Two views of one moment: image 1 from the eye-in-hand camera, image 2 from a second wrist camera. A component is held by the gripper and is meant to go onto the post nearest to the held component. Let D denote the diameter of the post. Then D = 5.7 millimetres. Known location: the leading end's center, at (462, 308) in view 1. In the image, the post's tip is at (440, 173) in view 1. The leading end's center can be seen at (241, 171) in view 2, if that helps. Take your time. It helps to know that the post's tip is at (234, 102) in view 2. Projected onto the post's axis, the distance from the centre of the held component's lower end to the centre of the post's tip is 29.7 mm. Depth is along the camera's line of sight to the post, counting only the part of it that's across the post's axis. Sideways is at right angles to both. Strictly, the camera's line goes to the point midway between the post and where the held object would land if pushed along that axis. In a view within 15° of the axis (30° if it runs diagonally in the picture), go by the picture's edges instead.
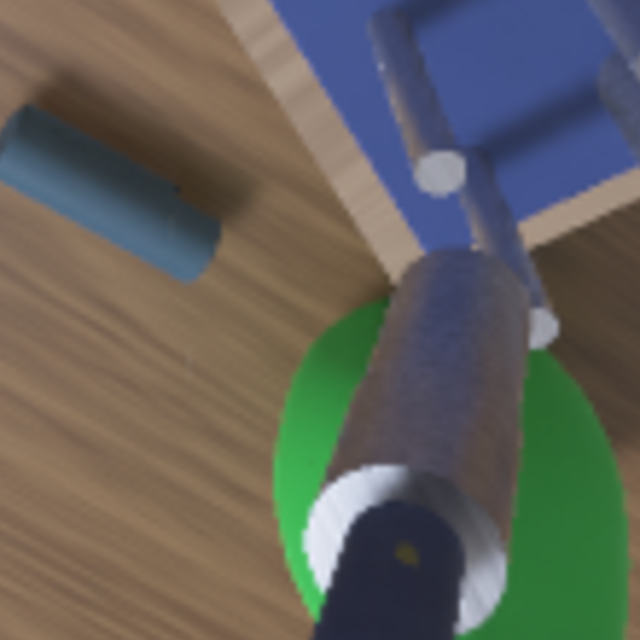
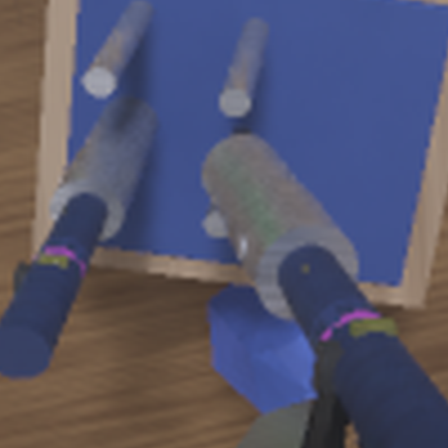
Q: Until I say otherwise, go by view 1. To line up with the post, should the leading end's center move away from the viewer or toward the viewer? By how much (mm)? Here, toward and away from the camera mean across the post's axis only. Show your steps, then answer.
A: View 1: leading end at (462, 308), post at (440, 173)
View 2: leading end at (241, 171), post at (234, 102)
Let g be the gap along the axis, d the offset away from view 1's camera, and s the offset to the right in view 1
s ≈ -2.4 mm
In view 1 it looks 12.4 mm out along the axis: 0.53 g + 0.85 d + 0.01 s = 12.4
In view 2 it looks 4.0 mm across the axis (right is positive): -1.0 d - 0.04 s = 4.0
Solving: g = 29.7 mm, d = -3.9 mm
Answer: 3.9 mm away

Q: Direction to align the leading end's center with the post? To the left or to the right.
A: Right

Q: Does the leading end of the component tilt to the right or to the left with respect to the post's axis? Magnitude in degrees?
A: 12° right

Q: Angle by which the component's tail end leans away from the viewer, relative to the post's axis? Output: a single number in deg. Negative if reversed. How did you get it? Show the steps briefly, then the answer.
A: Leading end at (462, 308)
30 mm back along its center line: (423, 473)
If it were straight, that would be at (539, 543)
The difference has a component of 80.6 px toward the viewer
At about 10.3 px/mm, that's 80.6 / 10.3 = 7.8 mm
Its tail end leans asin(7.8 / 30) = 15° that way, so its leading end points away from the viewer
Answer: -15
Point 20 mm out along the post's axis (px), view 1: (477, 274)
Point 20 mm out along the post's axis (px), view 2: (221, 150)
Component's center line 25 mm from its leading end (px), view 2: (278, 228)
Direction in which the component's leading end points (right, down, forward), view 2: [-0.38, -0.27, 0.89]
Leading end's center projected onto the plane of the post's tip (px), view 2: (259, 98)
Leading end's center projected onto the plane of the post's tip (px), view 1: (410, 151)
